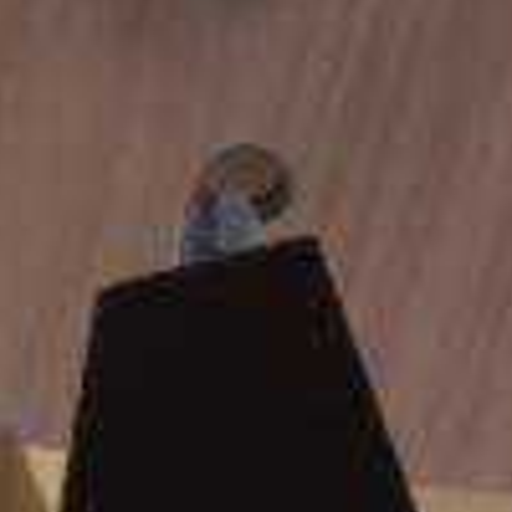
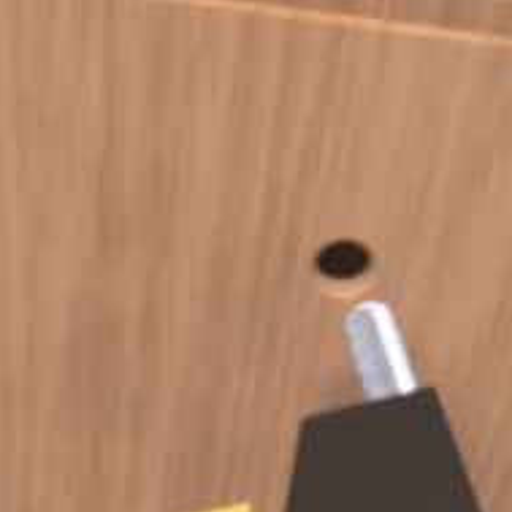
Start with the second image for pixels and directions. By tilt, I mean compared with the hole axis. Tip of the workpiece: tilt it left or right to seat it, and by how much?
Right by 6°
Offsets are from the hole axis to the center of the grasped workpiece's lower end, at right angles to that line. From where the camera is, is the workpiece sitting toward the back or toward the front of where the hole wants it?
back
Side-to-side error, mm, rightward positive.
2 mm
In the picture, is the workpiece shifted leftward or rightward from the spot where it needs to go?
It's shifted rightward.
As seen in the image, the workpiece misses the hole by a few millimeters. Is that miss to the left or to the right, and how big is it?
To the right, 2 mm
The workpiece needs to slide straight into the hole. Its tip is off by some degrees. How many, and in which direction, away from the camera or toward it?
8 degrees, toward the camera.
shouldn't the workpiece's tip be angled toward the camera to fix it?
no
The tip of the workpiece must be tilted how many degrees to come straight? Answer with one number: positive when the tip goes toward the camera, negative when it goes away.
-8°
